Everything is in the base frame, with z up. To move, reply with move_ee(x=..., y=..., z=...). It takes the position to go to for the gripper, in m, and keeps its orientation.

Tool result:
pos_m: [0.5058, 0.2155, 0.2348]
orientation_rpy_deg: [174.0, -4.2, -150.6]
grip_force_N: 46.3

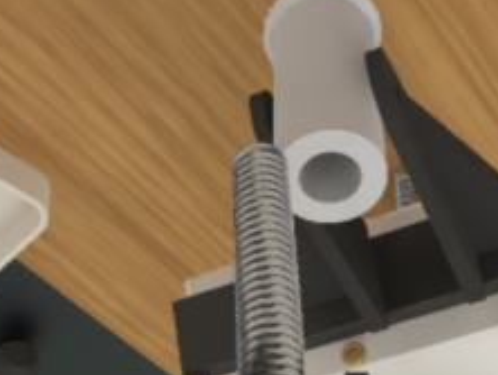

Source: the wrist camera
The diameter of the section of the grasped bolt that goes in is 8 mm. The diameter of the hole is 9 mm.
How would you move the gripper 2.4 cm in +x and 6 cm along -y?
move_ee(x=0.5298, y=0.1555, z=0.2348)
